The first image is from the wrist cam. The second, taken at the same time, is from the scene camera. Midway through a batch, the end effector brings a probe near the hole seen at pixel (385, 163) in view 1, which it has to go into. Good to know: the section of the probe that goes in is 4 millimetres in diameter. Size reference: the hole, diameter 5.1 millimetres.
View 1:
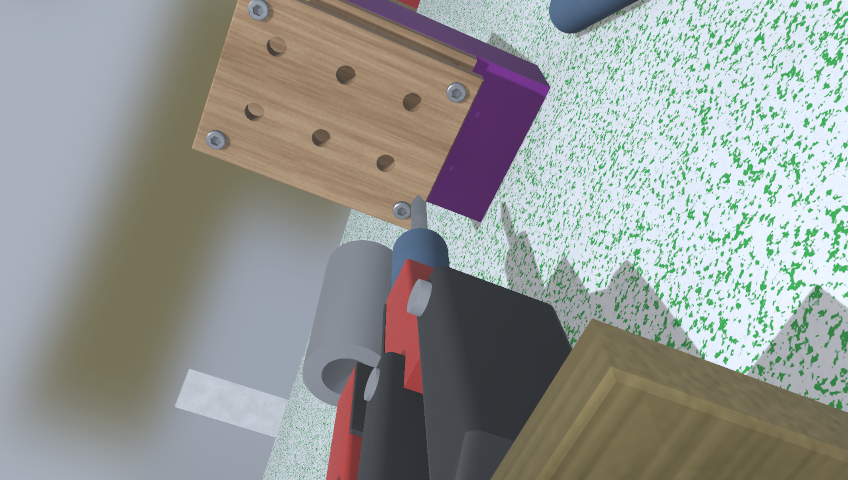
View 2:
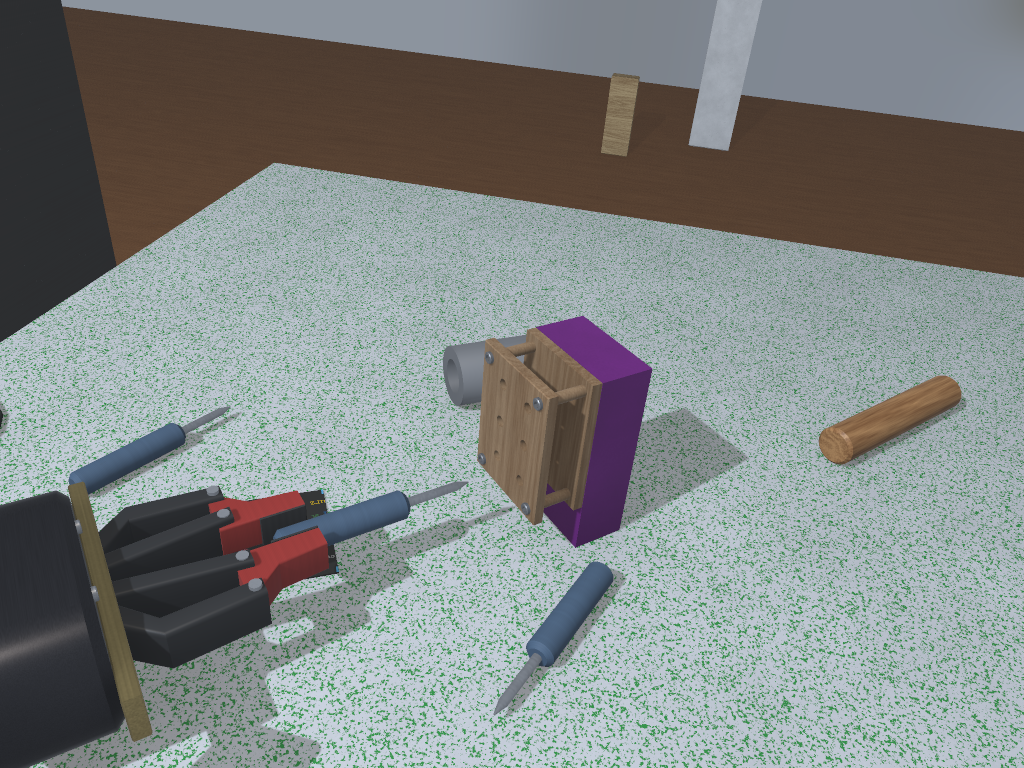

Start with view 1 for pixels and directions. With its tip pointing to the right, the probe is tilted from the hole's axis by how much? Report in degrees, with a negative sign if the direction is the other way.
0
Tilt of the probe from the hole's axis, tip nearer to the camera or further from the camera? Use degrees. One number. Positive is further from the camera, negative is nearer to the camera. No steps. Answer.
1
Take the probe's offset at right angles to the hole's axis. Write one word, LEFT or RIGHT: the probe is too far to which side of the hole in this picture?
RIGHT
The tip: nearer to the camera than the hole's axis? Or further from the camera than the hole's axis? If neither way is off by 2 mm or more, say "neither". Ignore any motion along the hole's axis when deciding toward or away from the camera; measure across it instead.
Further
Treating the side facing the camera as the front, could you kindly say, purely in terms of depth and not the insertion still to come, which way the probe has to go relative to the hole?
Toward the front
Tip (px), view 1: (418, 196)
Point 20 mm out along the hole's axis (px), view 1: (383, 193)
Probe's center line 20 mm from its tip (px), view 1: (419, 229)
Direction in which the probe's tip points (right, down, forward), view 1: [-0.02, -0.45, 0.89]
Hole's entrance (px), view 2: (497, 455)
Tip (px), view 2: (468, 482)
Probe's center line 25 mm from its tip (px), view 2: (416, 499)
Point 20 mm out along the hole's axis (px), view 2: (456, 468)
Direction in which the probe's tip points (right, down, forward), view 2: [0.84, -0.24, 0.49]
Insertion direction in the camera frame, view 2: [0.85, -0.23, 0.47]
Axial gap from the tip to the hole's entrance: 14.1 mm
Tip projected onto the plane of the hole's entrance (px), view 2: (496, 472)
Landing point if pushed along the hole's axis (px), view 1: (417, 174)
